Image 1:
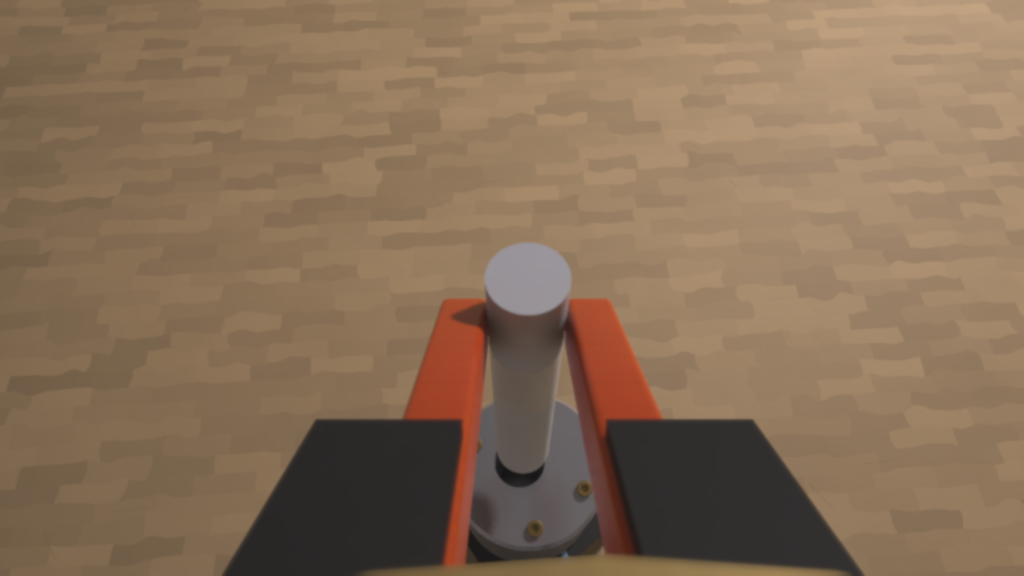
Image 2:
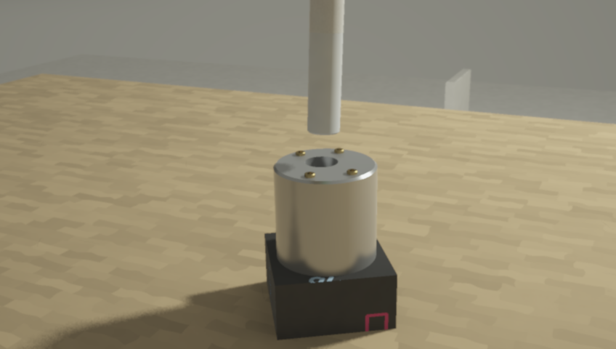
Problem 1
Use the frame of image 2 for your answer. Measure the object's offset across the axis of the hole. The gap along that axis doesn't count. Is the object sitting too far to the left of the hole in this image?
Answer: No

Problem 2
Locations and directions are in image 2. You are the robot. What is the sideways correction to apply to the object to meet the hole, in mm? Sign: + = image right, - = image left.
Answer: -1 mm

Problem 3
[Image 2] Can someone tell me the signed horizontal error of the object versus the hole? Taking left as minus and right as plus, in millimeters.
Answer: +1 mm

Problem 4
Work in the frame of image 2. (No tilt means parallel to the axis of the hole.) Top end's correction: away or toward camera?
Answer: toward

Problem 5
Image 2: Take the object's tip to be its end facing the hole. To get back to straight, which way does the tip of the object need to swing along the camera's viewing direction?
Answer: Away from the camera

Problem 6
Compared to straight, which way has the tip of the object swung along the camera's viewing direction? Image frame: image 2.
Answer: Toward the camera

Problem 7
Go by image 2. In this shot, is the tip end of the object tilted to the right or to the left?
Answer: It's tilted to the left.

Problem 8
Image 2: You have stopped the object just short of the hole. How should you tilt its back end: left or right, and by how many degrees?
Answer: Left, 2°

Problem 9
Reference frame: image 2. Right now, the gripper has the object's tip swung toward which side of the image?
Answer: Left
